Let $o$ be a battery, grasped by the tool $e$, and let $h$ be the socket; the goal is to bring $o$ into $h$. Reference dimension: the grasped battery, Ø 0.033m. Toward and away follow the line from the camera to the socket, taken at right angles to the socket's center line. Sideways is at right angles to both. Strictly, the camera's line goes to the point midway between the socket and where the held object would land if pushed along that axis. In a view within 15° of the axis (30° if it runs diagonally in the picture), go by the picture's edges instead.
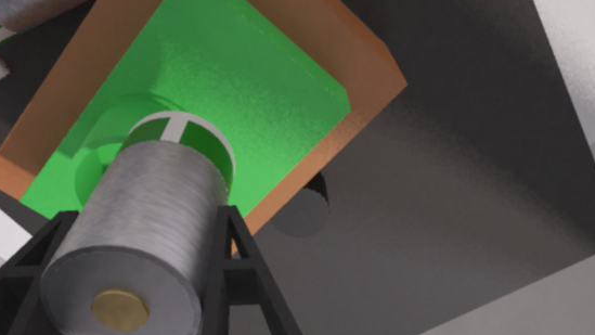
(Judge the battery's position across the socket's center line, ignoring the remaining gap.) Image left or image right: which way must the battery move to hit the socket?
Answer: Image left
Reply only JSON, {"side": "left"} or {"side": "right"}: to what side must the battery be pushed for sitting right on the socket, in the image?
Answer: {"side": "left"}
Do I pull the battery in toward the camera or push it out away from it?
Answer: Push it out away from the camera, 22 mm.
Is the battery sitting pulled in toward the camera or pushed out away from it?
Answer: Pulled in toward the camera, 22 mm.
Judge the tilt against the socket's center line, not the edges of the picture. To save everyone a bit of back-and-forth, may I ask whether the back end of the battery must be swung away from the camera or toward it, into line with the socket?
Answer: Toward
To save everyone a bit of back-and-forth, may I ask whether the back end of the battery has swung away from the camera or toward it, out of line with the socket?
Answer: Away
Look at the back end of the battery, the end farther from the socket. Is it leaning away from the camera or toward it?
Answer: Away
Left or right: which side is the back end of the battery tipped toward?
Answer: Left
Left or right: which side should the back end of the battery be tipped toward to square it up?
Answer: Right
